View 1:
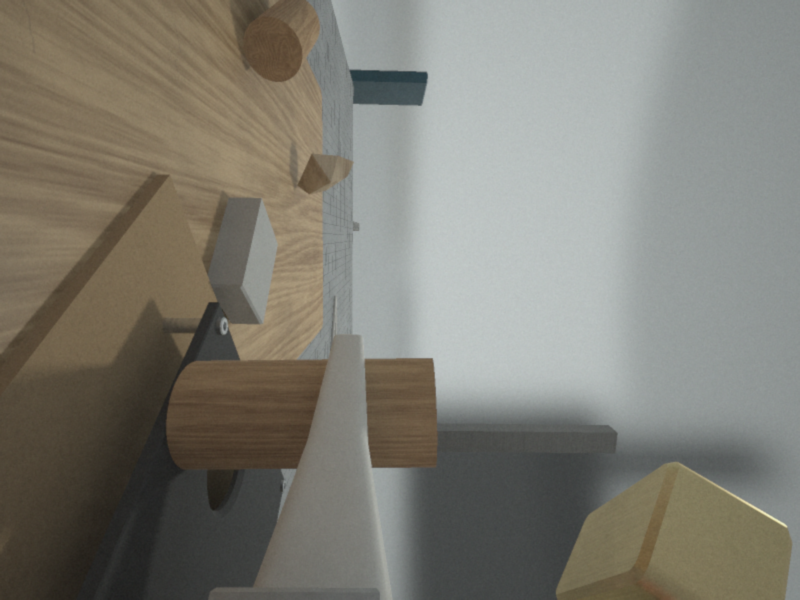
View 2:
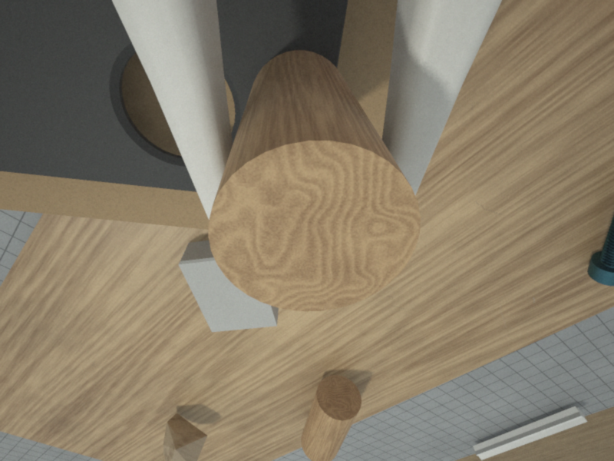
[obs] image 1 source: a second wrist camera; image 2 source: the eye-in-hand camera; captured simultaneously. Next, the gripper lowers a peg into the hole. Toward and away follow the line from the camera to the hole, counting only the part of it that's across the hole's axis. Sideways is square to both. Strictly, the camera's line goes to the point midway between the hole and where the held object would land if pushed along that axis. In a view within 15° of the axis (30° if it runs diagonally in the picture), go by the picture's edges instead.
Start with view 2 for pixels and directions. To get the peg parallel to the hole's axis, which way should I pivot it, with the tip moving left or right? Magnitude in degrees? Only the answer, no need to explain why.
right, 2°
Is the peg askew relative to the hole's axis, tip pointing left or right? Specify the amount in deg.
left, 2°
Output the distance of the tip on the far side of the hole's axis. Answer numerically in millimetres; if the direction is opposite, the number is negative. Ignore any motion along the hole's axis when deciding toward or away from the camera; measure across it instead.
-23
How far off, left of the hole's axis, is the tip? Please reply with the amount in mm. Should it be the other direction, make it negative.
-30
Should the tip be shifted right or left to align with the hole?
left
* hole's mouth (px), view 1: x=230, y=456
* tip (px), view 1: x=195, y=413
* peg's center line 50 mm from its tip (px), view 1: x=373, y=411
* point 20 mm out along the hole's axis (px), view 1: x=287, y=456
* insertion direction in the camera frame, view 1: [-1.00, -0.02, -0.02]
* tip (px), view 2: x=299, y=105
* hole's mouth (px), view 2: x=176, y=108
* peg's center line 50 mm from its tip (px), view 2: x=308, y=184
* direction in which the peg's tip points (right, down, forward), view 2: [-0.05, -0.59, 0.81]
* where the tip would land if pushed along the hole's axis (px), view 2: x=299, y=104
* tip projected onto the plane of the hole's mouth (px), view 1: x=192, y=413
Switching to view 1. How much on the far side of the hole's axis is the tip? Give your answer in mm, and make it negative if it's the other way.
-36
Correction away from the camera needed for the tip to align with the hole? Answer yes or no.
yes
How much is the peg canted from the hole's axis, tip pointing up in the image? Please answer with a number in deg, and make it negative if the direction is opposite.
-1
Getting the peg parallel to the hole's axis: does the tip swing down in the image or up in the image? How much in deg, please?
up, 1°
